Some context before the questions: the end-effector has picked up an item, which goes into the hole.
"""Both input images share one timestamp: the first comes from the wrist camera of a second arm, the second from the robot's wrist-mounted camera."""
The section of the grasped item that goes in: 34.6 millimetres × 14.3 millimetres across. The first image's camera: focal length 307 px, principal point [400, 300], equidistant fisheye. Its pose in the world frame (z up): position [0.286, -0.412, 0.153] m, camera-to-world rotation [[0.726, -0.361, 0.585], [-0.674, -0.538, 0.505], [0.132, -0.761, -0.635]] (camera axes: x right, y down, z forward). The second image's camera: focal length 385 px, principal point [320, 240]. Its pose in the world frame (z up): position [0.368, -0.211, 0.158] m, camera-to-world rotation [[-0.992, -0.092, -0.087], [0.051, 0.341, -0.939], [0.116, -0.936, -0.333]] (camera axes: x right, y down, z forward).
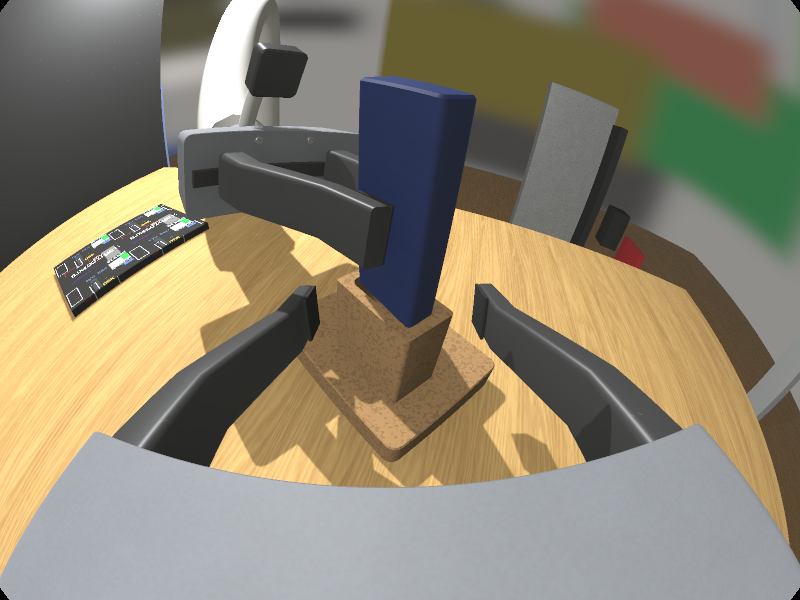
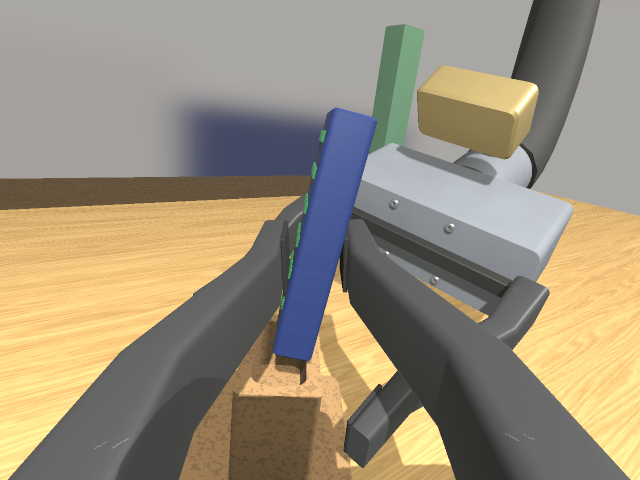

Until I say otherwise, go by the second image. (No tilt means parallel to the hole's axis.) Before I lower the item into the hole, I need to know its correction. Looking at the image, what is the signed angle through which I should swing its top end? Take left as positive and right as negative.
8°
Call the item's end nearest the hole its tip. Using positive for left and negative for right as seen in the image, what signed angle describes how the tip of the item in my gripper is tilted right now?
8°
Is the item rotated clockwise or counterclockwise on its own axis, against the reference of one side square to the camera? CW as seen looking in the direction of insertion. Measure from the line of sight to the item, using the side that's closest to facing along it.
counterclockwise
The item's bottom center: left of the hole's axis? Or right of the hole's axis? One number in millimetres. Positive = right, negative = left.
4
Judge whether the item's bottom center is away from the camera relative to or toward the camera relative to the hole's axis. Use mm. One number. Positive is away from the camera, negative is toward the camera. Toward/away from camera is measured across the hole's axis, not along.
5
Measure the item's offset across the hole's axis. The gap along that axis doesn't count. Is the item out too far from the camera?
Yes
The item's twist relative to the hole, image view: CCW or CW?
CW
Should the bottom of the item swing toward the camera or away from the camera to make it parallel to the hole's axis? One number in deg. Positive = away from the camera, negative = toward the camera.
4
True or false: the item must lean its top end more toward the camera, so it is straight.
True
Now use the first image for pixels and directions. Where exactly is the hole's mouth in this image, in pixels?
[393, 295]
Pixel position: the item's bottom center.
[394, 297]
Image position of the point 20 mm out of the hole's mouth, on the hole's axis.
[399, 258]
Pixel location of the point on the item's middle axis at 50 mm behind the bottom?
[403, 193]
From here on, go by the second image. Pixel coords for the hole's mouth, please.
[281, 349]
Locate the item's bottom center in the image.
[293, 334]
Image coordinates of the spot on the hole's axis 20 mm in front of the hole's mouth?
[285, 304]
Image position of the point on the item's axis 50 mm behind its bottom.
[323, 215]
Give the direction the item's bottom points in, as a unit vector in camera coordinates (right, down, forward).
[-0.24, 0.93, 0.26]
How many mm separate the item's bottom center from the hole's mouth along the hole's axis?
4 mm
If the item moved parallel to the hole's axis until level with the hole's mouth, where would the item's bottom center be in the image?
[292, 343]
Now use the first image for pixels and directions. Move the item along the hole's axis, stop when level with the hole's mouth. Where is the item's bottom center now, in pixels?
[393, 304]
